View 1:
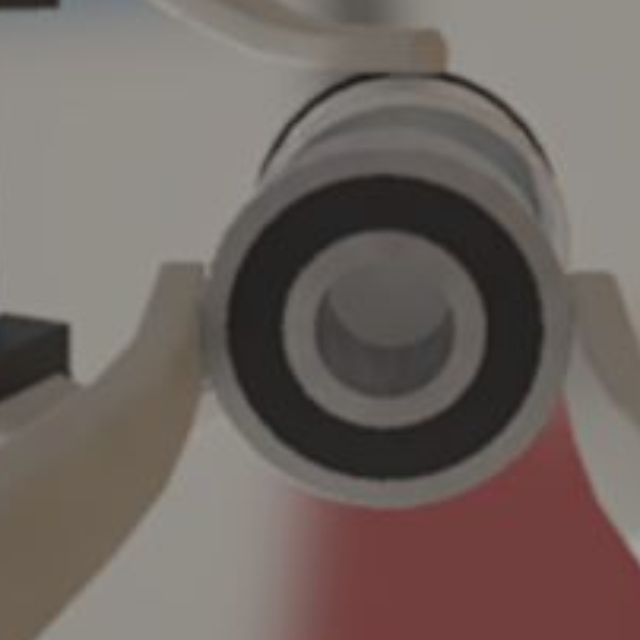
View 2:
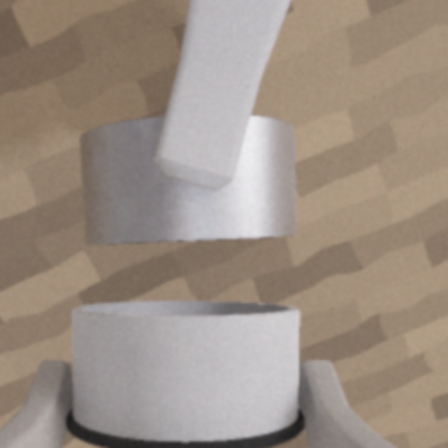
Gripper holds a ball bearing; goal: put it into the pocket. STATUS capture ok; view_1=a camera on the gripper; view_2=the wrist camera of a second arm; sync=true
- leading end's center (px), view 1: (390, 287)
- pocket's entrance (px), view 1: (407, 254)
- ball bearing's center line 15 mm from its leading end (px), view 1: (386, 317)
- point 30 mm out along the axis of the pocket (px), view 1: (410, 318)
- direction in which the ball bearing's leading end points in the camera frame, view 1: [0.04, -0.15, 0.99]
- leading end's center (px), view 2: (191, 240)
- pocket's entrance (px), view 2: (185, 307)
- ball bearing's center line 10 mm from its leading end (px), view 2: (189, 189)
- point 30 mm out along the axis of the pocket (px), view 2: (185, 158)
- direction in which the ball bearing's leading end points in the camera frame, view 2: [0.04, 0.99, 0.11]
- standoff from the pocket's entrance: 13.5 mm
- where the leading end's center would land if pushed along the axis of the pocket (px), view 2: (191, 308)
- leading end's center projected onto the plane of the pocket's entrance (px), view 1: (390, 261)

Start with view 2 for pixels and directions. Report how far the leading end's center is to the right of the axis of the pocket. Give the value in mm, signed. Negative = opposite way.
1.1

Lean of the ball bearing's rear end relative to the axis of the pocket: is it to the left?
yes

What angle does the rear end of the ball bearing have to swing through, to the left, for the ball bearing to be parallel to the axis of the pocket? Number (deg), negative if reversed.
-3

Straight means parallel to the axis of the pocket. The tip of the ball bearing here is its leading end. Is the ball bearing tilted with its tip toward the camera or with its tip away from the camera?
It's tilted 2° with its tip away from the camera.

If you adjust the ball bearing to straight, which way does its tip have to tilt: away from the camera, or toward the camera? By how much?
Toward the camera, 2 degrees

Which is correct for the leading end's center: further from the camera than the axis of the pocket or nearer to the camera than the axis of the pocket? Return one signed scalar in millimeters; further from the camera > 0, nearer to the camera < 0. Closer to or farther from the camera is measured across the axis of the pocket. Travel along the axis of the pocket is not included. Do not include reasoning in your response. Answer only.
-2.3

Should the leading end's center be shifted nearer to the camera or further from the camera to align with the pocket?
further
